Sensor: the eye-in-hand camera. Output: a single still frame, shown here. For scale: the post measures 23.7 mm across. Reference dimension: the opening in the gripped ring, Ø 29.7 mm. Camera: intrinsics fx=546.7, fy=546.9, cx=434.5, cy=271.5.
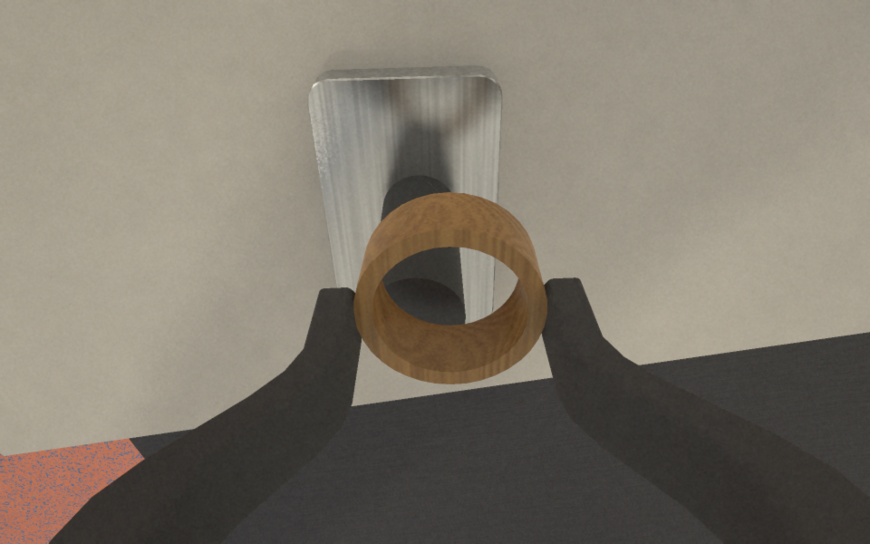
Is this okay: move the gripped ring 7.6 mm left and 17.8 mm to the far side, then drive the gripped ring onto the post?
Yes. It's already straight, so go ahead.
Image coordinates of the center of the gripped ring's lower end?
(449, 270)
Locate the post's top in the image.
(416, 318)
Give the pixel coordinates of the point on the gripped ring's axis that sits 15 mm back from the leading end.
(450, 313)
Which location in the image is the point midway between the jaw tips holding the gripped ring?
(450, 307)
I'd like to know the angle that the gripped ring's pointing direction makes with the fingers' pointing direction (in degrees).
2°
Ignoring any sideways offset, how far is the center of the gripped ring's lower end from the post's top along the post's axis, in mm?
5.9 mm
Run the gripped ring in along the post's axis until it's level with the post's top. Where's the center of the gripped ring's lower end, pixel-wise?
(448, 255)
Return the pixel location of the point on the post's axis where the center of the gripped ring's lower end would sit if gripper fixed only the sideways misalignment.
(416, 334)
